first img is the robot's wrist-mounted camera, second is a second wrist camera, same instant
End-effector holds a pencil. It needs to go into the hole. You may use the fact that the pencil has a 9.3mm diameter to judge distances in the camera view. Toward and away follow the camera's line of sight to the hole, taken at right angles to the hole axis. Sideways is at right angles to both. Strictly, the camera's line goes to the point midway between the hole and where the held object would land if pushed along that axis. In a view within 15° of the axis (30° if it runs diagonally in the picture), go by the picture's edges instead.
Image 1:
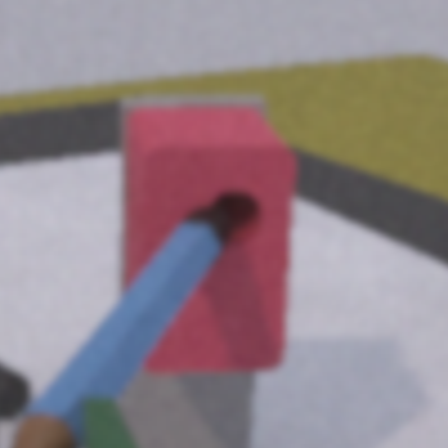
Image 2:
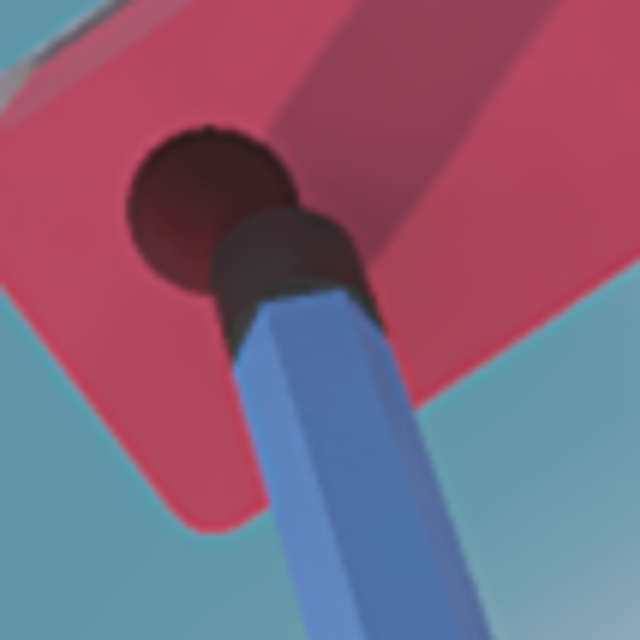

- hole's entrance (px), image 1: [234, 217]
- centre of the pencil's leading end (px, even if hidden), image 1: [208, 229]
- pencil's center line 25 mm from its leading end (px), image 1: [174, 273]
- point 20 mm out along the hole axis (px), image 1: [252, 251]
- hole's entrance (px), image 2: [213, 212]
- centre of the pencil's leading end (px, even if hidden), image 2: [283, 267]
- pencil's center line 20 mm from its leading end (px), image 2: [336, 437]
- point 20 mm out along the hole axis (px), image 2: [181, 284]
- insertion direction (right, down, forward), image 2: [-0.03, -0.34, 0.94]
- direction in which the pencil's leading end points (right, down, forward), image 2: [-0.24, -0.58, 0.78]
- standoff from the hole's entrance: 1 mm
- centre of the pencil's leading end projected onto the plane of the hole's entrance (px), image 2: [284, 262]
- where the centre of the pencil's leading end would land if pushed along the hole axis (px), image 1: [207, 226]
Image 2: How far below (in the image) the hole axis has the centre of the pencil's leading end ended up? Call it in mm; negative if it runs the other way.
3
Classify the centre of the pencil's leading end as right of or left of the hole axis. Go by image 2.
right
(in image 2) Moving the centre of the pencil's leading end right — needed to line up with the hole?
no
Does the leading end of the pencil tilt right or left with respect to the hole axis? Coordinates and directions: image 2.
left
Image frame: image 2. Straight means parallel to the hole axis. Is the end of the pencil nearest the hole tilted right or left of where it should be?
left
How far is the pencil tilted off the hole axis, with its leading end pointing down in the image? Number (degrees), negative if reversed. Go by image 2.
-16
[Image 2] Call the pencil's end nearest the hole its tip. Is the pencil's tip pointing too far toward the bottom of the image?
No
